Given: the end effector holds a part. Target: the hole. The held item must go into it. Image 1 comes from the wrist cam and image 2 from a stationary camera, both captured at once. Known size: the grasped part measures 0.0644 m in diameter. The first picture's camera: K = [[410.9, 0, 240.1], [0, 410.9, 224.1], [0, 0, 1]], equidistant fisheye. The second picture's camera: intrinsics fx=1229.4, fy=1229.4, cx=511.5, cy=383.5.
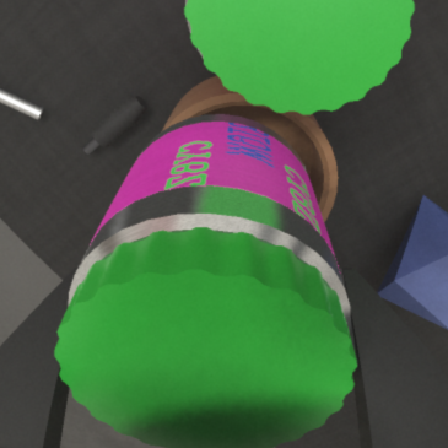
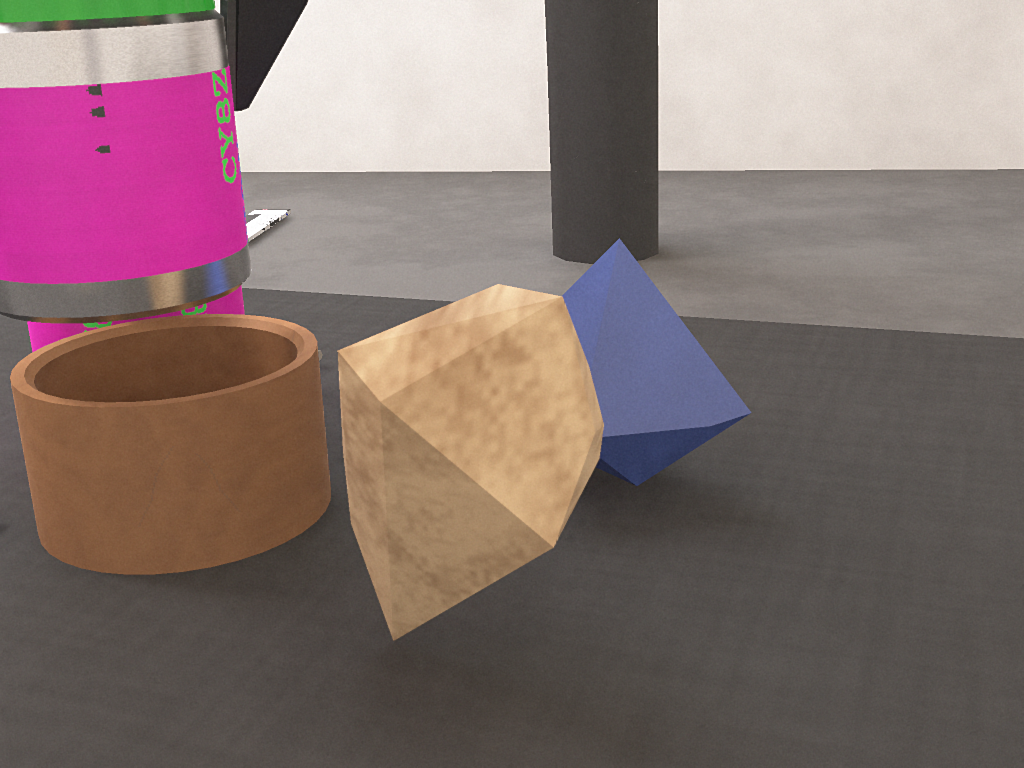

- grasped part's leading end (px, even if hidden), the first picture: [219, 201]
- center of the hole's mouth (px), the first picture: [242, 187]
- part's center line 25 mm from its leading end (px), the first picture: [215, 241]
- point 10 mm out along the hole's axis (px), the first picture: [242, 199]
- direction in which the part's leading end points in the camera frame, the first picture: [0.00, -0.52, 0.85]
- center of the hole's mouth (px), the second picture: [167, 355]
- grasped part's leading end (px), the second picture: [121, 289]
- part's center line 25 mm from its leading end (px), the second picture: [107, 189]
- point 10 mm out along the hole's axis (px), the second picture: [162, 317]
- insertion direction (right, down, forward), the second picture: [0.04, 0.94, 0.33]
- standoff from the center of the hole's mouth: 18.3 mm
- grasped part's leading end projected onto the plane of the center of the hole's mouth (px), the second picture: [131, 358]
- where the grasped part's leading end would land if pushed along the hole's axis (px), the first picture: [221, 178]
